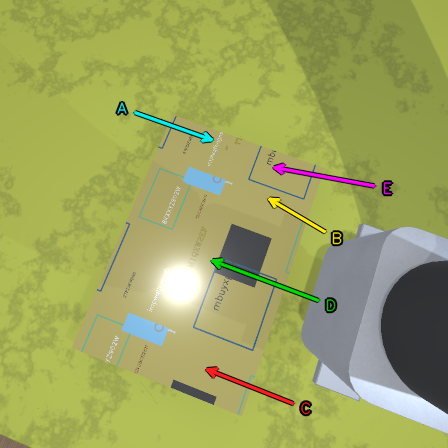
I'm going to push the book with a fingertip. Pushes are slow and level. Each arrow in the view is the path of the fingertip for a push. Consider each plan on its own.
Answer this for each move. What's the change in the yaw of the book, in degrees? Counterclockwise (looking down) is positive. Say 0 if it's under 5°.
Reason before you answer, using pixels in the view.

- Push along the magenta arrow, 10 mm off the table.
Center of mass: [205, 254]
Path: [373, 185] to [275, 167]
Looking along the push, its line passes 81 mm right of the center of mass.
Pushing on the right turns it counterclockwise.
Answer: 16

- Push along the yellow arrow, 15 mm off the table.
Center of mass: [205, 254]
Path: [324, 231] to [269, 199]
Looking along the push, its line passes 64 mm right of the center of mass.
Pushing on the right turns it counterclockwise.
Answer: 15
